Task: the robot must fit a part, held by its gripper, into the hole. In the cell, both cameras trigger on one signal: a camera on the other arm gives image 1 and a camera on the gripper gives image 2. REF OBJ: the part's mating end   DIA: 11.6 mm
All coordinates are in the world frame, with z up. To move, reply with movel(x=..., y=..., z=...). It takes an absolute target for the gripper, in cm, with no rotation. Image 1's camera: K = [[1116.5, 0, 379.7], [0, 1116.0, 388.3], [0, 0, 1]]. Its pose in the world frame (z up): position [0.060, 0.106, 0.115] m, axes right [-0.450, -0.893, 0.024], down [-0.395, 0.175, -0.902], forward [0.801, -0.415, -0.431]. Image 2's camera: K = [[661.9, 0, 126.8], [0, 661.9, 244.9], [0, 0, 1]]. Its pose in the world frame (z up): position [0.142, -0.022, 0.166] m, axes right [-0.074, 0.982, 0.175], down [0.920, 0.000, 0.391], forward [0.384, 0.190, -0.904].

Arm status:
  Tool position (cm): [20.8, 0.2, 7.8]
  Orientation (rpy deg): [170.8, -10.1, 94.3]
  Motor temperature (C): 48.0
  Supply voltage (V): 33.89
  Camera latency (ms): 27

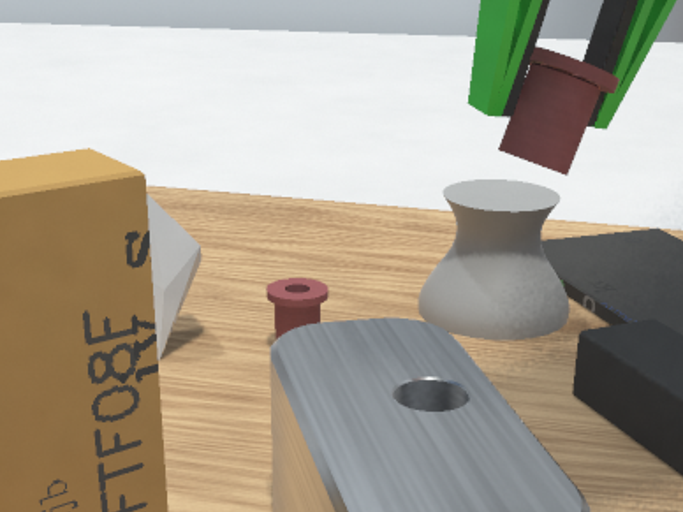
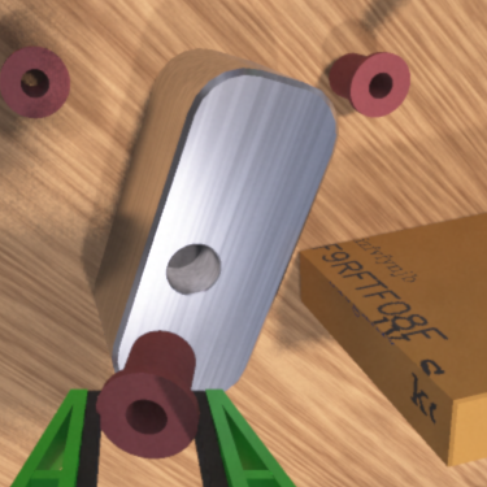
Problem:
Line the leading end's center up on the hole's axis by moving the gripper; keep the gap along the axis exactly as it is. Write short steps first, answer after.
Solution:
Now at [20.8, 0.2, 7.8]
Move by [0.1, 1.6, 0.0]
x: 20.8 + 0.1 = 20.9
y: 0.2 + 1.6 = 1.8
z: 7.8 + 0.0 = 7.8
Answer: movel(x=20.9, y=1.8, z=7.8)
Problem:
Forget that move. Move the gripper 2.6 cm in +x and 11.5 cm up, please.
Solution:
movel(x=23.4, y=0.2, z=19.3)
